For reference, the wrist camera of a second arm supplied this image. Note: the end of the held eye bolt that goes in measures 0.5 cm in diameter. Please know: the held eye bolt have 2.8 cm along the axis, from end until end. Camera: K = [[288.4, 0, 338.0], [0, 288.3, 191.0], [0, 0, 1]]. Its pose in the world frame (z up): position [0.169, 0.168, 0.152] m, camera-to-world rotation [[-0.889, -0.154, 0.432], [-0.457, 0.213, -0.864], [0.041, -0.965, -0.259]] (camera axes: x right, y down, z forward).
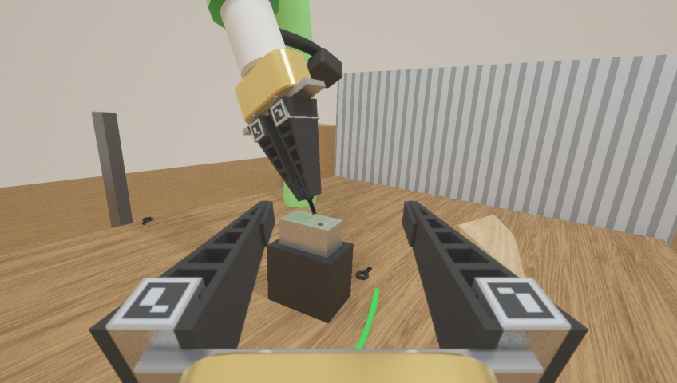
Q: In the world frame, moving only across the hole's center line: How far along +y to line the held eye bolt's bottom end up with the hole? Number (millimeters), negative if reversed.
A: -2.0
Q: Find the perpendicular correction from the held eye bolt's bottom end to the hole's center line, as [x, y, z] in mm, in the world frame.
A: [-5.2, -2.0, 0.0]
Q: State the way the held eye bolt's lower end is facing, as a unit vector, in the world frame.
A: [-0.46, 0.09, -0.88]
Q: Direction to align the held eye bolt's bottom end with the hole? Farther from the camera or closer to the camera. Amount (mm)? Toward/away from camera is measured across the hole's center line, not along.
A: Can't tell exactly from this view: somewhere between 3.0 mm closer and 8.0 mm farther. I'd look again from closer, or from another side.
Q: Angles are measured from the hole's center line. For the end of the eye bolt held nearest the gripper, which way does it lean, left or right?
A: left
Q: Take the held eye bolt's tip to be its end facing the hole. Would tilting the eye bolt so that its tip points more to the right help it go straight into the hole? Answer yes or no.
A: no
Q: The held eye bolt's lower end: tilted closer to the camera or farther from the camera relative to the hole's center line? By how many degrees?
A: Hard to tell from this view: probably between 38 degrees closer and 0 degrees. A closer look or another angle would help.
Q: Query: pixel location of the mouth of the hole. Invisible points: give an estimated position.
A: [320, 224]
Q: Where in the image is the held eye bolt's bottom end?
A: [314, 214]
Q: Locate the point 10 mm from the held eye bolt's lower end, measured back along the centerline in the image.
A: [310, 203]
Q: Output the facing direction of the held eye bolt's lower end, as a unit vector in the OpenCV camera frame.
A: [0.33, 0.94, -0.05]
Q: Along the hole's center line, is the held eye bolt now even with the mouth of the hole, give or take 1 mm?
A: No
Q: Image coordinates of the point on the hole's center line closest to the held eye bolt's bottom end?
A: [320, 214]
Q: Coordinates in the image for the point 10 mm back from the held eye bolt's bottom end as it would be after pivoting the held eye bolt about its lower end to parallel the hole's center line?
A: [314, 203]
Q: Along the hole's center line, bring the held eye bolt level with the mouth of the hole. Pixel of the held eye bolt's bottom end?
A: [314, 224]
